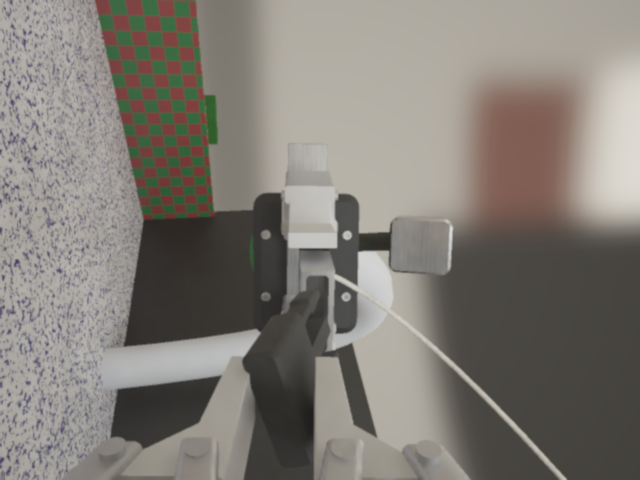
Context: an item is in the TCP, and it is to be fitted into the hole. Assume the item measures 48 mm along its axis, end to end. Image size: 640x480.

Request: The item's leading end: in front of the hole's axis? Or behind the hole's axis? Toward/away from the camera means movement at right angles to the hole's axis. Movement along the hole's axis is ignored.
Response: in front
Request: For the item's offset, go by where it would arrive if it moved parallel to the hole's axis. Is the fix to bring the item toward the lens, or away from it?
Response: Away from the lens, 1.3 mm.
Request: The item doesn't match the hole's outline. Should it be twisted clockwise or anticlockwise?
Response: clockwise
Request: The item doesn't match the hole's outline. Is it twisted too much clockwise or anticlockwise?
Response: anticlockwise
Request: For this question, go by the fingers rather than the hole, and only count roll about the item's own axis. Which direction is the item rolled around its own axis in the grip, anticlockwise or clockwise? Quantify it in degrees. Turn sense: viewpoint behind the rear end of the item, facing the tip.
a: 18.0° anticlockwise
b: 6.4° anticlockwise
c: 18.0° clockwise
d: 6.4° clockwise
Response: a
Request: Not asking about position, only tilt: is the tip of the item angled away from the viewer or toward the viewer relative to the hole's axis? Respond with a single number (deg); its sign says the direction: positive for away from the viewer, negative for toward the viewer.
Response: -0.1
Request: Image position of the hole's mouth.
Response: x=317, y=314
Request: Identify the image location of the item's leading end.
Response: x=319, y=324
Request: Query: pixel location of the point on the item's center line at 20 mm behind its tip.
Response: x=305, y=354
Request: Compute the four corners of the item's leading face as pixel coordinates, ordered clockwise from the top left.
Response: x=298, y=292, x=317, y=288, x=339, y=356, x=320, y=359
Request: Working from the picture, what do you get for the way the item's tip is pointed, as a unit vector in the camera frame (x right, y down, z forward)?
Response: [0.21, -0.27, 0.94]
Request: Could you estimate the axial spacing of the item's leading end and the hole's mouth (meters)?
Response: 0.0117
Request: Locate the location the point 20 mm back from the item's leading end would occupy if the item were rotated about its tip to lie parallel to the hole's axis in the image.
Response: x=323, y=353
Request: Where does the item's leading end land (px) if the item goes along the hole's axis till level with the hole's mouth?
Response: x=317, y=311
